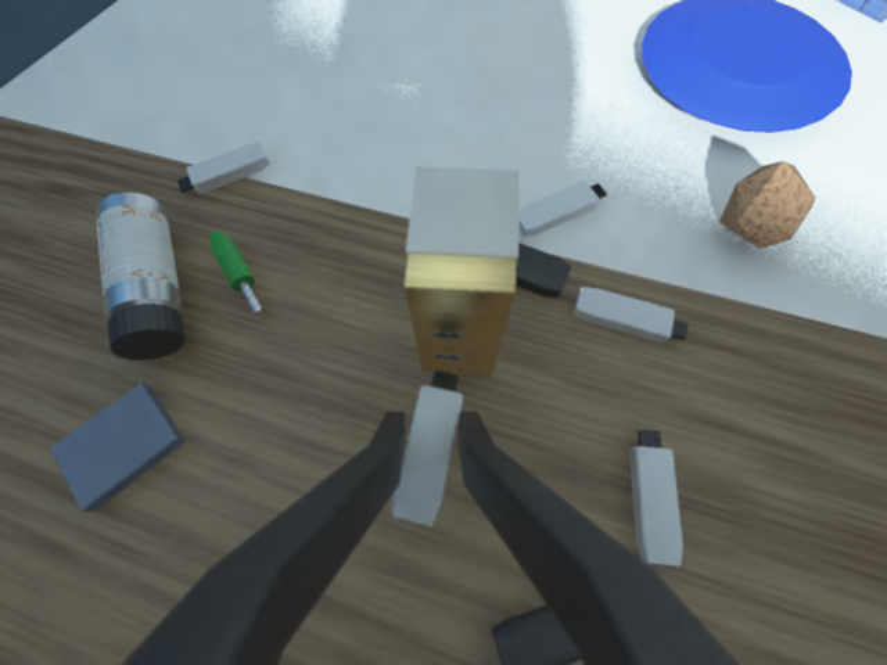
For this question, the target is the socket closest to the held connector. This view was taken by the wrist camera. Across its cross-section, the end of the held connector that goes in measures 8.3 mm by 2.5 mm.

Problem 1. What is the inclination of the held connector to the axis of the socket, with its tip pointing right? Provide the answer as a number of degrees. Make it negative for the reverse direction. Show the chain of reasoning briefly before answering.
Tip at (446, 373)
30 mm back along its center line: (425, 464)
If it were straight, that would be at (439, 467)
The difference has a component of 14.4 px left
At about 3.3 px/mm, that's 14.4 / 3.3 = 4.4 mm
Its tail end leans asin(4.4 / 30) = 8° that way, so its tip points right
Answer: +8
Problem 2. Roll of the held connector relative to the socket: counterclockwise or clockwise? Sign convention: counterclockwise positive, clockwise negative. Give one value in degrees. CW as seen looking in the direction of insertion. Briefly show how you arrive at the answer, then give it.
Across its tip, its midline runs from (434, 370) to (458, 376)
Matched to the socket, that would run from (434, 370) to (458, 375)
So it's rolled about 2° clockwise
Answer: -2
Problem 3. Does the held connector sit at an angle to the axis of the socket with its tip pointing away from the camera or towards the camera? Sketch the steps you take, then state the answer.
If it were straight, the held connector would be seen about 73° from end-on
It's seen about 69° from end-on
Its tail end leans 73 - 69 = 4° towards the camera, so its tip points away from the camera
Answer: Away
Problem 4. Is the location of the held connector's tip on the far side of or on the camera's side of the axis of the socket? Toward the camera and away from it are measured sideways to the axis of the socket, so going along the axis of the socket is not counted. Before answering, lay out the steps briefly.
Tip at (446, 373), socket at (448, 357)
Gap along the axis ≈ 6.8 mm
Pushed straight in, it lands at (448, 353)
Its miss has a component of 3.2 px towards the camera
Scale that way ≈ 0.98 px/mm
Offset = 3.2 / 0.98 = 3.3 mm
Answer: Camera's side
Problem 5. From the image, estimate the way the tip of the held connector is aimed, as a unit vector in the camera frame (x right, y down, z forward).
[0.23, -0.87, 0.44]
